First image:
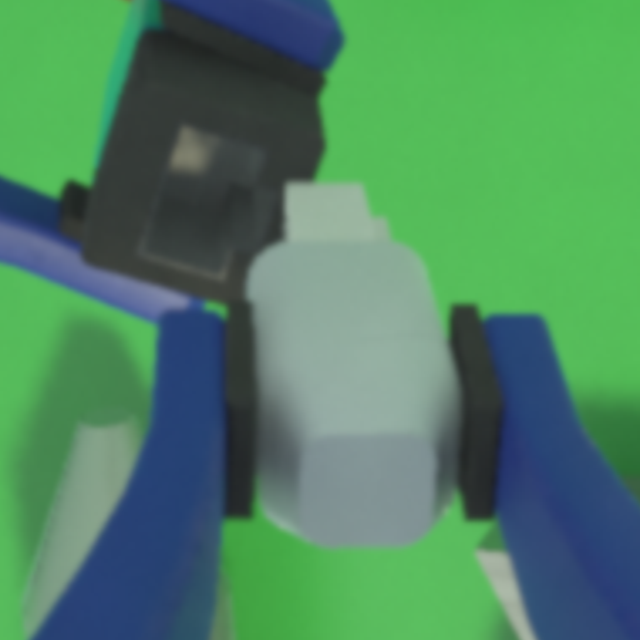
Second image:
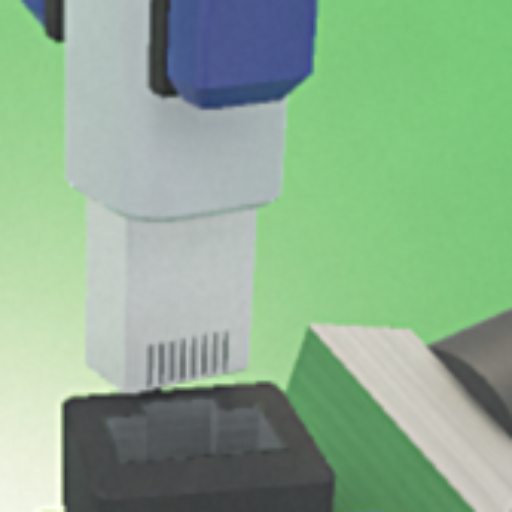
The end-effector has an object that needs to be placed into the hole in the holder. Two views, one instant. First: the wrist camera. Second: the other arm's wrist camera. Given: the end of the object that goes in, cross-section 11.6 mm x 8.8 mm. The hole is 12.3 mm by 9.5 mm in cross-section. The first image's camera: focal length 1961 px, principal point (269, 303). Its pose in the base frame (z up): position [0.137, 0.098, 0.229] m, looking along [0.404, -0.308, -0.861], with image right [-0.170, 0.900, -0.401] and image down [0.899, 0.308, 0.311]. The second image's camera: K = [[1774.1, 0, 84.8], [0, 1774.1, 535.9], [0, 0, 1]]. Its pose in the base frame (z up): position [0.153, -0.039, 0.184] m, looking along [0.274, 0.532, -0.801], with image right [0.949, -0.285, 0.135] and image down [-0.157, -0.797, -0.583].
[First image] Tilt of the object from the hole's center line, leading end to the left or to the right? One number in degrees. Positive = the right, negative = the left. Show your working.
Leading end at (322, 243)
30 mm back along its center line: (351, 406)
If it were straight, that would be at (343, 399)
The difference has a component of 8.5 px to the right
At about 13.47 px/mm, that's 8.5 / 13.47 = 0.6 mm
Its rear end leans asin(0.6 / 30) = 1° that way, so its leading end points to the left
Answer: -1

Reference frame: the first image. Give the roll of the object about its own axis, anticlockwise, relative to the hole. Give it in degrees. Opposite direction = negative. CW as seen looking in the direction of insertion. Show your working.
Across its leading end, its midline runs from (272, 243) to (372, 242)
Matched to the hole, that would run from (275, 229) to (369, 256)
So it's rolled about 18° anticlockwise
Answer: 18

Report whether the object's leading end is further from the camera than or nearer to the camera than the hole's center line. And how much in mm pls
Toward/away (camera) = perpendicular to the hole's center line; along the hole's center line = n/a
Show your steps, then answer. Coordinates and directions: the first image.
The first image: leading end at (322, 243), hole at (202, 202)
The second image: leading end at (166, 369), hole at (193, 433)
Let g be the gap along the axis, d the offset away from the first image's camera, and s the offset to the right in the first image
s ≈ 10.3 mm
In the first image it looks 3.5 mm out along the axis: 0.37 g + 0.93 d - 0.08 s = 3.5
In the second image it looks 5.1 mm out along the axis: 0.9 g + 0.25 d + 0.36 s = 5.1
Solving: g = 0.3 mm, d = 4.5 mm
Answer: Further, 4.5 mm

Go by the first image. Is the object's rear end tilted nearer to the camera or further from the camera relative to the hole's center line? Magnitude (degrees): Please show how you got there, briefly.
Leading end at (322, 243)
30 mm back along its center line: (351, 406)
If it were straight, that would be at (343, 399)
The difference has a component of 7.7 px further from the camera
At about 11.96 px/mm, that's 7.7 / 11.96 = 0.6 mm
Its rear end leans asin(0.6 / 30) = 1° that way, so its leading end points nearer to the camera
Answer: Further, 1°
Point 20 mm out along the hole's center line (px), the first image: (200, 296)
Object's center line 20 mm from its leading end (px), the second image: (173, 128)
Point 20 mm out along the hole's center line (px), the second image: (201, 180)
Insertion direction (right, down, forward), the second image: [0.00, 0.87, 0.49]
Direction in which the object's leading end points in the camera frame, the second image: [-0.01, 0.88, 0.47]
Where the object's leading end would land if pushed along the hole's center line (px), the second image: (166, 373)
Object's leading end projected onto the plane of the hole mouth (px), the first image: (322, 241)
